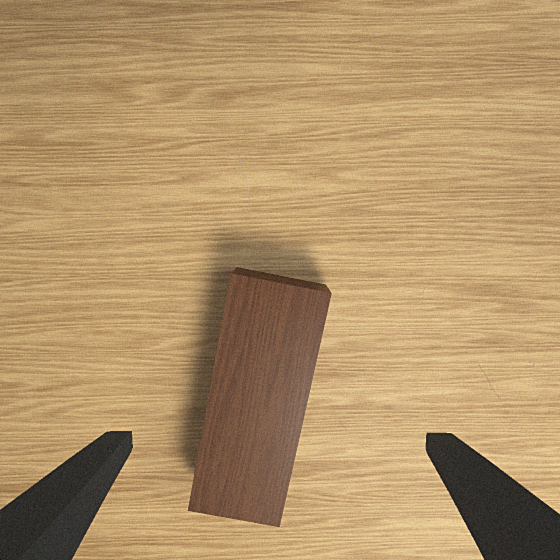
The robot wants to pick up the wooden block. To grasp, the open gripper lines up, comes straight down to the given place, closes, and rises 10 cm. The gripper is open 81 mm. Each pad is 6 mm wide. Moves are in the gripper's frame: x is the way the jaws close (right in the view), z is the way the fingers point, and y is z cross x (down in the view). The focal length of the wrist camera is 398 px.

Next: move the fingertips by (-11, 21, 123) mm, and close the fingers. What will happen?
It's held firmly, and lifts cleanly.

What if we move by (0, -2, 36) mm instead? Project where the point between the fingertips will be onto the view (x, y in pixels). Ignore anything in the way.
(279, 379)

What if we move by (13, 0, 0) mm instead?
(327, 440)
